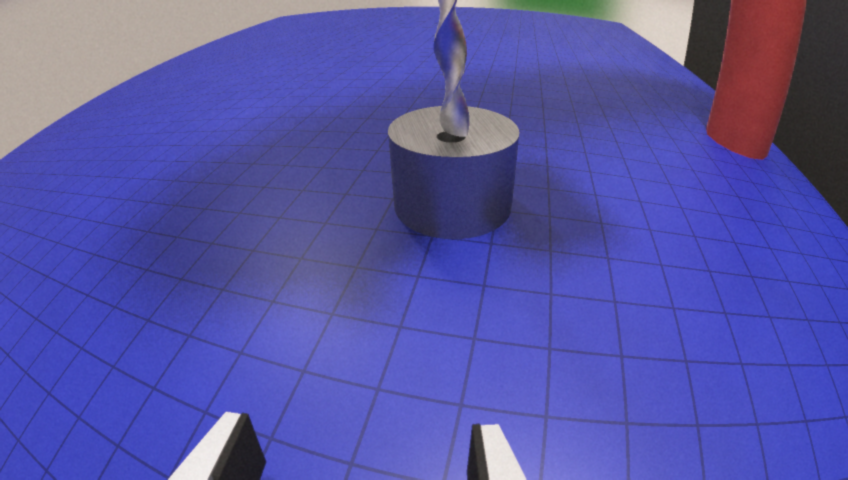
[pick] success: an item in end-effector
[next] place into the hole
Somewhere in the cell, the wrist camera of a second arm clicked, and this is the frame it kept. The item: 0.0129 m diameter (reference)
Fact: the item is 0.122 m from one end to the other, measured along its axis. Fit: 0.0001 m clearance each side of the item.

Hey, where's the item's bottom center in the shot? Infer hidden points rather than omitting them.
[455, 131]

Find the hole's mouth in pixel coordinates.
[451, 136]

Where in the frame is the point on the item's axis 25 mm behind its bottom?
[452, 79]

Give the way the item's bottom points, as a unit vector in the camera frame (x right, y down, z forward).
[0.09, 0.67, 0.73]

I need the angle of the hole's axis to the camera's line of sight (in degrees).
66 degrees

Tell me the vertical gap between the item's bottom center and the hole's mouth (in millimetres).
3 mm

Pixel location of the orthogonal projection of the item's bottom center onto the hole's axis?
[451, 129]

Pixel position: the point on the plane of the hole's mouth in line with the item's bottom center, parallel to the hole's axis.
[455, 138]

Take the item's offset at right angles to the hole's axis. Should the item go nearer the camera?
No

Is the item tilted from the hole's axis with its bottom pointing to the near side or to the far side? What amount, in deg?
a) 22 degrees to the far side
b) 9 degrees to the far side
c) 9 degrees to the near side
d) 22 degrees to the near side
b

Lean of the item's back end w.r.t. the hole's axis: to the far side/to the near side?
Near side

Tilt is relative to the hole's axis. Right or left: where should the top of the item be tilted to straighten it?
right

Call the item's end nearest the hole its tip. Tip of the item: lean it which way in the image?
Left

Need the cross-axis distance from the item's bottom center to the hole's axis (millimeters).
3 mm
